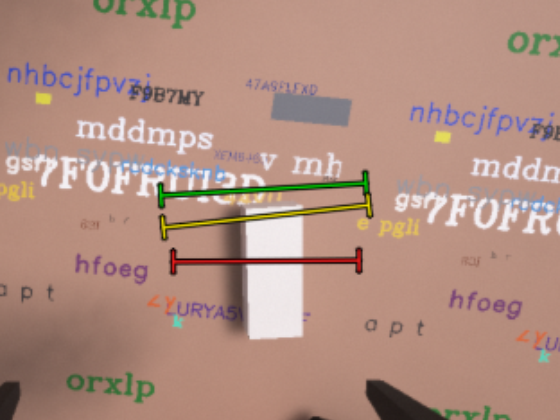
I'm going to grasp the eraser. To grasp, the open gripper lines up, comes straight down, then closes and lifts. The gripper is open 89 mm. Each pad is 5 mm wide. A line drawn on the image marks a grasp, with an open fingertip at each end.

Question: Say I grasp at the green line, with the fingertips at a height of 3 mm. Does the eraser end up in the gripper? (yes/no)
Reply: no
